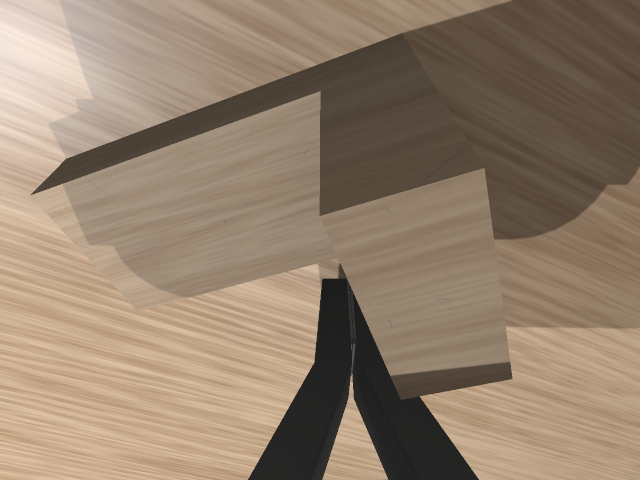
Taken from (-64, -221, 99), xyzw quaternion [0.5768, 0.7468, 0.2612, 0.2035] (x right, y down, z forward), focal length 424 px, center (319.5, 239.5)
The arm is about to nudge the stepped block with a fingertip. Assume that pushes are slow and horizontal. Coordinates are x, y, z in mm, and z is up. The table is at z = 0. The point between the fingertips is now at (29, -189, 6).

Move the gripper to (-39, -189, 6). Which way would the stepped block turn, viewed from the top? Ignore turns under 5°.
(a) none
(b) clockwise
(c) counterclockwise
c

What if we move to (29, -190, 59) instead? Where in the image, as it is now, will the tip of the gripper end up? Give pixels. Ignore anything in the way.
(351, 475)

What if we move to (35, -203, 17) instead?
(294, 331)
